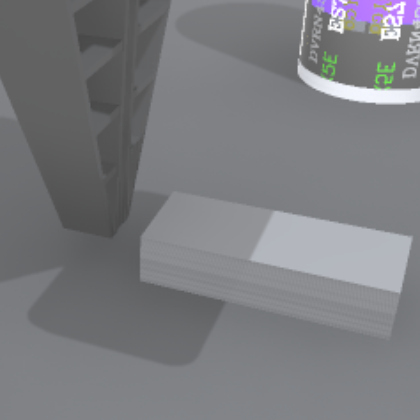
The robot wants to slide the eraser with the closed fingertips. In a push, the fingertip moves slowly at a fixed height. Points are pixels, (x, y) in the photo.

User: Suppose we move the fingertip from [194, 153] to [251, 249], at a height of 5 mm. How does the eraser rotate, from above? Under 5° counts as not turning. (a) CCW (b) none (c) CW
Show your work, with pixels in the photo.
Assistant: In the photo, it goes mostly down.
The center of mass is at [272, 259].
The push's line passes left of the center of mass.
Pushing down, left of the center of mass, turns it counterclockwise.
Answer: a
